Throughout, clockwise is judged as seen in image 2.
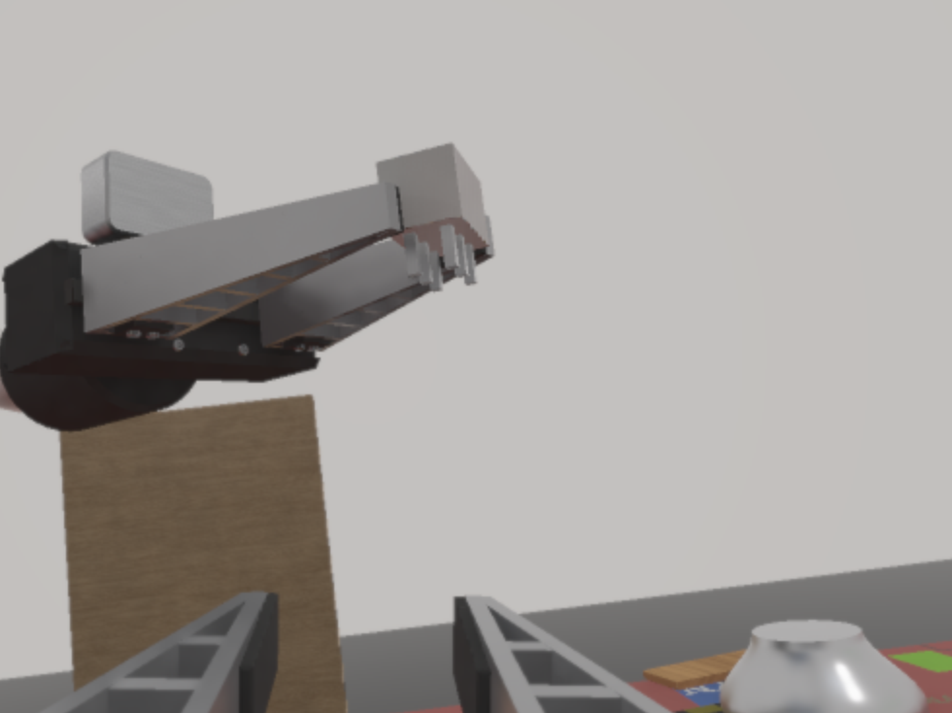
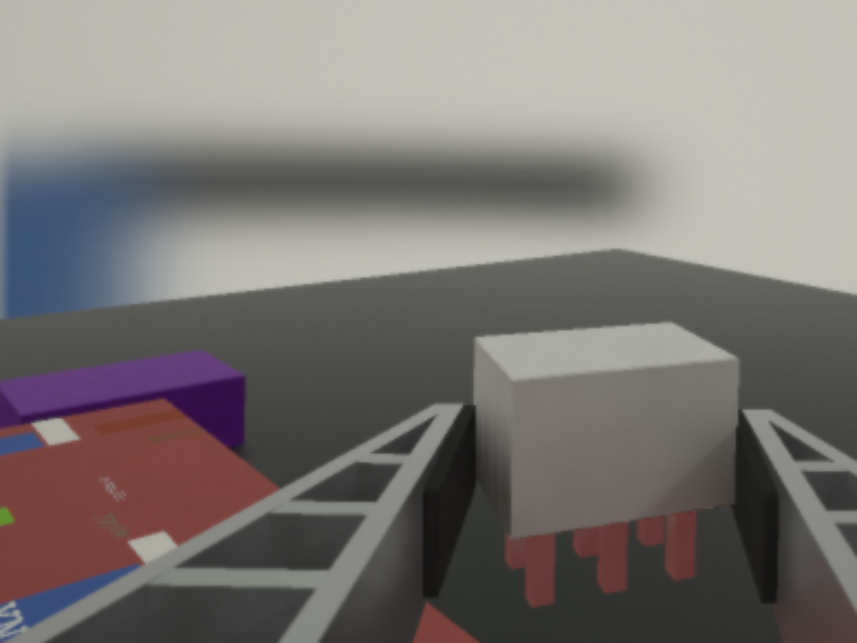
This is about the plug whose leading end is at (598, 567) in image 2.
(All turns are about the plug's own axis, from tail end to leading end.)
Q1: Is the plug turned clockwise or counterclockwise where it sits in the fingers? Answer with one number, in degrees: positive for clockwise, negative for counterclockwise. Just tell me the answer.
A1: -21

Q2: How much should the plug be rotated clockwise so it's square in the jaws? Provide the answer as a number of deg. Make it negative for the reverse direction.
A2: +21
